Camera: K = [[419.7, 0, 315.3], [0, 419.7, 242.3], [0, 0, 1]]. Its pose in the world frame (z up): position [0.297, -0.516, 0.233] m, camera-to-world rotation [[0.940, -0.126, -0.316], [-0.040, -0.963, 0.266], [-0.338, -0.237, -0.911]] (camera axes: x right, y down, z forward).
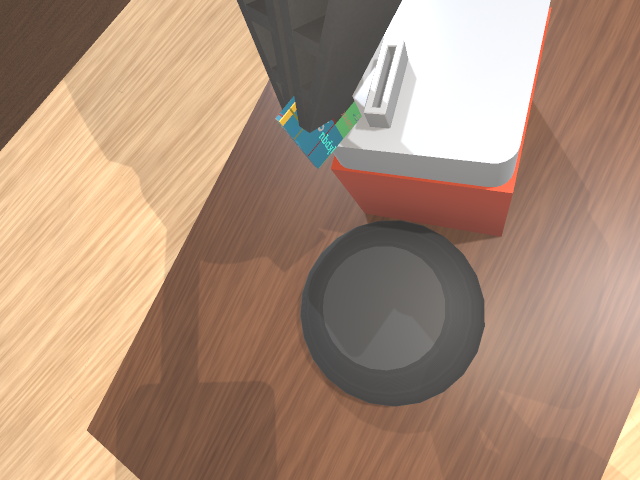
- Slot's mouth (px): [383, 75]
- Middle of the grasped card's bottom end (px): [338, 141]
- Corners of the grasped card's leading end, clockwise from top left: [357, 114], [362, 116], [318, 169], [314, 166]
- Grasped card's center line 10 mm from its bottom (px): [328, 127]
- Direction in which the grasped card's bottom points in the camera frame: [0.36, 0.27, 0.90]
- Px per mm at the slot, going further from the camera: 2.3
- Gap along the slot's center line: 3.9 mm
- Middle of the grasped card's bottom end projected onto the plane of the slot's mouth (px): [341, 146]

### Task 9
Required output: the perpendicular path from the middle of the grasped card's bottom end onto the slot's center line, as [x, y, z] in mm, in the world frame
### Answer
[17.6, 24.8, 0.0]

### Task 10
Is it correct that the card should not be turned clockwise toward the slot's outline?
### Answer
Yes

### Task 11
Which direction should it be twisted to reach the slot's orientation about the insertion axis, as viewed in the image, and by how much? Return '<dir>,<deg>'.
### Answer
counterclockwise,26

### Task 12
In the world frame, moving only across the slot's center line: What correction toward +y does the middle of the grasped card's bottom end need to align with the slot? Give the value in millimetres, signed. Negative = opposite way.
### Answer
24.8

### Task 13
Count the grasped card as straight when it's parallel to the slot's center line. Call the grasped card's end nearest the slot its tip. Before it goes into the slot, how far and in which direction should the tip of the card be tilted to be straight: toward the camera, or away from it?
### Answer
2° away from the camera

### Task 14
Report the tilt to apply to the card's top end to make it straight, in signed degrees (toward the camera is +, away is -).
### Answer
+2°

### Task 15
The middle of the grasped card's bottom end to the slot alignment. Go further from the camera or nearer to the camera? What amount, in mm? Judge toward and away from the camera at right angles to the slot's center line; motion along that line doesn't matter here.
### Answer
Further, 18.7 mm

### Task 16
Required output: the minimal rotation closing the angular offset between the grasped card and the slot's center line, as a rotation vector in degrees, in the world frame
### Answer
[2, 1, 0]

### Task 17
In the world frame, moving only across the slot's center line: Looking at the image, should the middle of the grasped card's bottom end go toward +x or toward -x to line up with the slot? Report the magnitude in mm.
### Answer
+x, 17.6 mm
